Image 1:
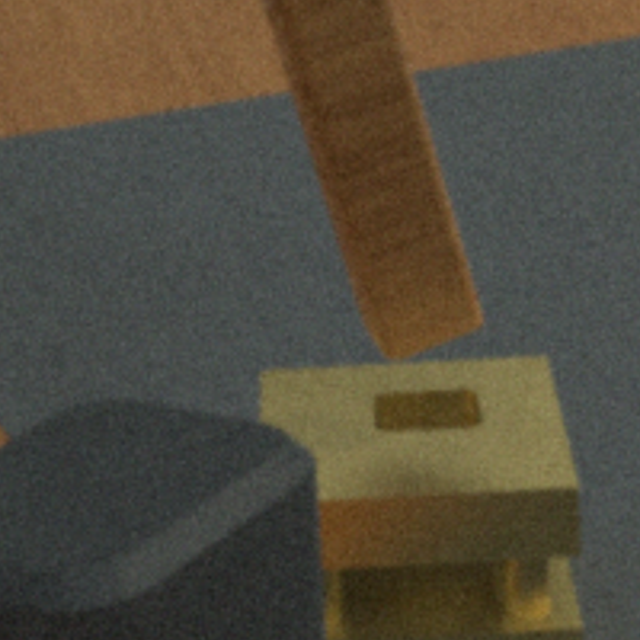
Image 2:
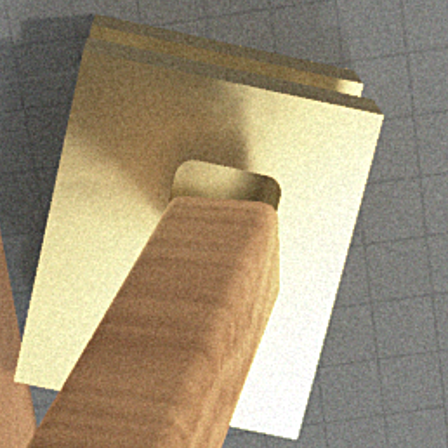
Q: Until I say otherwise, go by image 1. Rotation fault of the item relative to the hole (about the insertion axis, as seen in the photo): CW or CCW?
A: CCW
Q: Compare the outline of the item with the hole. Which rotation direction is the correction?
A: Clockwise
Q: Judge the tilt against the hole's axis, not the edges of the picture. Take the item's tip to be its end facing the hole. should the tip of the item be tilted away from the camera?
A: no
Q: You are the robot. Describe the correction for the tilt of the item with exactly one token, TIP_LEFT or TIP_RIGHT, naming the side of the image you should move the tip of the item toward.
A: TIP_LEFT
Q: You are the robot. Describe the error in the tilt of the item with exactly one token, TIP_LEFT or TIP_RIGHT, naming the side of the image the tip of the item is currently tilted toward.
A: TIP_RIGHT
